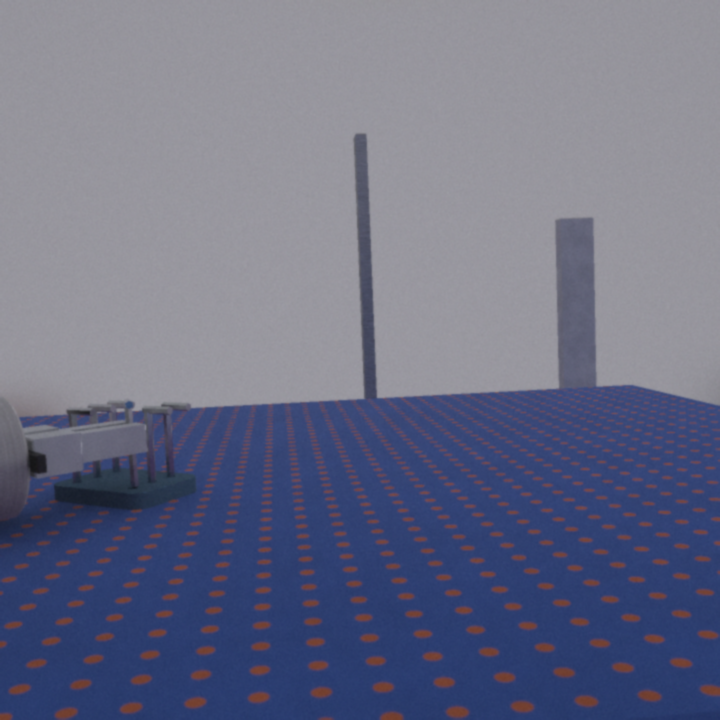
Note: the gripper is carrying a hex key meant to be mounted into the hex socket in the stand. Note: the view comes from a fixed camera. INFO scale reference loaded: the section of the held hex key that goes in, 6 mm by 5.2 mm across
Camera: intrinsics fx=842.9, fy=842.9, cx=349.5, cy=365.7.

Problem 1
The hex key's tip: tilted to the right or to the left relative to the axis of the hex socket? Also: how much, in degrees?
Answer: right, 1.3 deg

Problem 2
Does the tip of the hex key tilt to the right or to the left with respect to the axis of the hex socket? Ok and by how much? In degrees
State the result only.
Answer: right, 1.3 deg

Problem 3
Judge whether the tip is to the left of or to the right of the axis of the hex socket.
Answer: right

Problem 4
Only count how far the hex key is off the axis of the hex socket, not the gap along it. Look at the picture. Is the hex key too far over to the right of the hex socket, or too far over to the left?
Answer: right

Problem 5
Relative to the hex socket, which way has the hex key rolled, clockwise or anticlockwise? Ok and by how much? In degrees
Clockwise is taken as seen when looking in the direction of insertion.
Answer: Hard to tell from this view: probably between 1.0 deg anticlockwise and 55.0 deg anticlockwise. I'd look again from closer, or from another side.

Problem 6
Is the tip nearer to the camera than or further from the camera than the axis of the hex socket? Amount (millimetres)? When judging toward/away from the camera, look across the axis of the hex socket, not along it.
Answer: Can't tell exactly from this view: somewhere between 3 mm nearer and 11 mm further. I'd look again from closer, or from another side.

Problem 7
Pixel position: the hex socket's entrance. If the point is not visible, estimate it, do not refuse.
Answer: (132,488)

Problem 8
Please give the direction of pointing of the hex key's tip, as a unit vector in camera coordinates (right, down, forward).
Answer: [0.07, 1.00, 0.06]

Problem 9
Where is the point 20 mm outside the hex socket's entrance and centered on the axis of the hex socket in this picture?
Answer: (130,460)

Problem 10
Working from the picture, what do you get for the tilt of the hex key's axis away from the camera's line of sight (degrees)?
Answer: 79.8 deg

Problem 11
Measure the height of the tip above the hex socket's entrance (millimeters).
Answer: 0 mm

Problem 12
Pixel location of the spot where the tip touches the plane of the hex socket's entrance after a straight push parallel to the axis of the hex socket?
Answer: (135,486)

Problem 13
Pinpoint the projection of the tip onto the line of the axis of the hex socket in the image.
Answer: (132,487)
